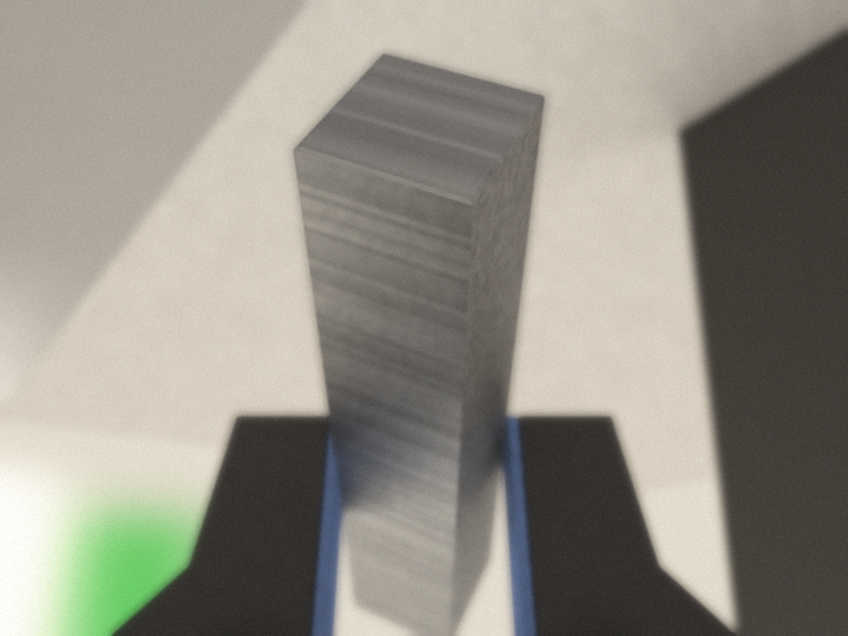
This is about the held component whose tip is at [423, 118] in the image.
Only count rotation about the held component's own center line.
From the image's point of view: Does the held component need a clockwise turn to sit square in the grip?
No
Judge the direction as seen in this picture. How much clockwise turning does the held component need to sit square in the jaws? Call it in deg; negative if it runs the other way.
-26
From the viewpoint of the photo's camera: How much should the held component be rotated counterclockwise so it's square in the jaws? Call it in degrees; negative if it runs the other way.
26
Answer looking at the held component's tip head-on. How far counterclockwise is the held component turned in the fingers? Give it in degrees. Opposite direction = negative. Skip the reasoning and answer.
-26
